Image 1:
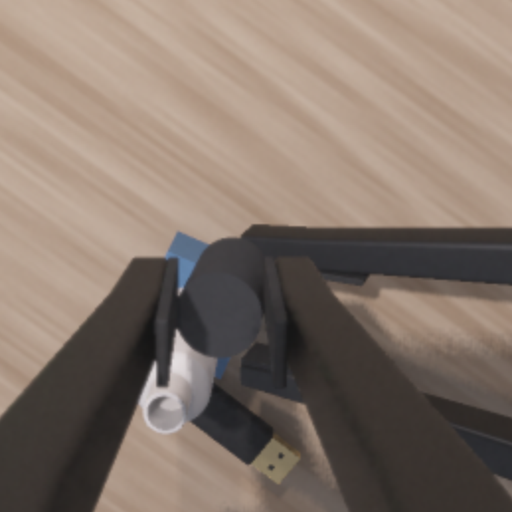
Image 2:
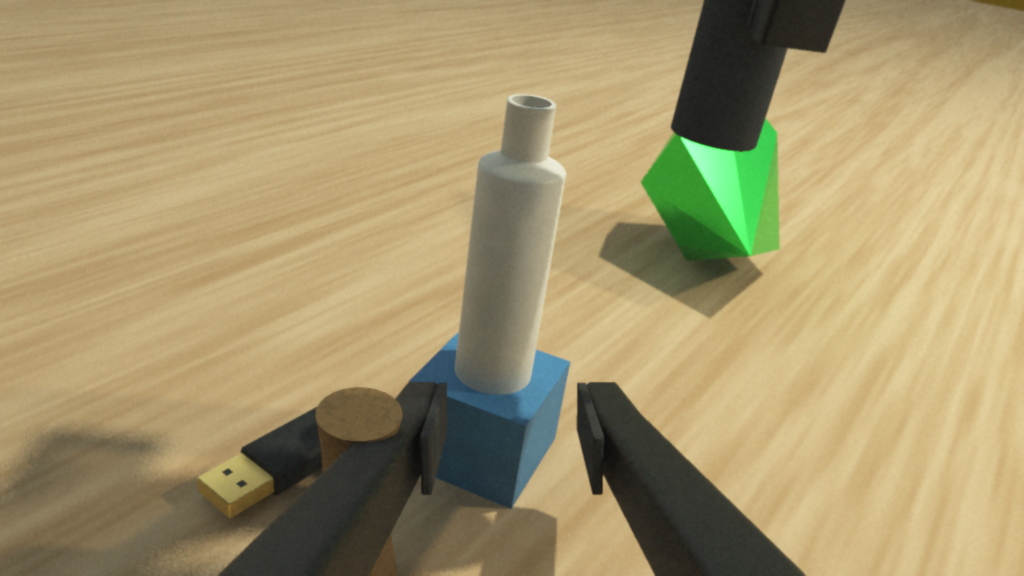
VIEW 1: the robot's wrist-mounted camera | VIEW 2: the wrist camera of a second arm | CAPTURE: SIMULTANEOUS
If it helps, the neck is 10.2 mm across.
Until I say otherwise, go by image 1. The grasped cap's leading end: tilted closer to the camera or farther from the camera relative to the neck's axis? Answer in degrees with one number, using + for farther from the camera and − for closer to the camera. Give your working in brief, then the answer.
Leading end at [232, 273]
30 mm back along its center line: [219, 312]
If it were straight, that would be at [223, 318]
The difference has a component of 4.3 px closer to the camera
At about 5.09 px/mm, that's 4.3 / 5.09 = 0.8 mm
Its back end leans asin(0.8 / 30) = 2° that way, so its leading end points farther from the camera
Answer: 2

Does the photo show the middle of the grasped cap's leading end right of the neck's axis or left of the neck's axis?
Right

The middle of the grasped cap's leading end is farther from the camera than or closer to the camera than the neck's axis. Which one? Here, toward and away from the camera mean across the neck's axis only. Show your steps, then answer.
Image 1: leading end at [232, 273], neck at [164, 413]
Image 2: leading end at [712, 137], neck at [531, 101]
Let g be the gap along the axis, d the offset away from image 1's camera, and s the offset to the right in image 1
s ≈ 6.8 mm
In image 1 it looks -32.5 mm out along the axis: 0.43 g + 0.9 d - 0.03 s = -32.5
In image 2 it looks -1.7 mm out along the axis: 0.96 g + 0.05 d - 0.26 s = -1.7
Solving: g = 2.0 mm, d = -36.8 mm
Answer: Closer

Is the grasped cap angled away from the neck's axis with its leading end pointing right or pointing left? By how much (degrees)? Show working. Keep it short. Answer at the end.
Leading end at [232, 273]
30 mm back along its center line: [219, 312]
If it were straight, that would be at [223, 318]
The difference has a component of 5.8 px left
At about 5.3 px/mm, that's 5.8 / 5.3 = 1.1 mm
Its back end leans asin(1.1 / 30) = 2° that way, so its leading end points right
Answer: 2 deg right
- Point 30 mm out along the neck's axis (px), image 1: [144, 479]
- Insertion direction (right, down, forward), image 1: [0.07, -0.15, 0.99]
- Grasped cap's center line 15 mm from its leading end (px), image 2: [735, 57]
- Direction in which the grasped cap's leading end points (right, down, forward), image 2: [-0.17, 0.87, 0.46]
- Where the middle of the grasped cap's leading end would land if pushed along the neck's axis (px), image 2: [710, 147]
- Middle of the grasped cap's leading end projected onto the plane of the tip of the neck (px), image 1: [233, 270]
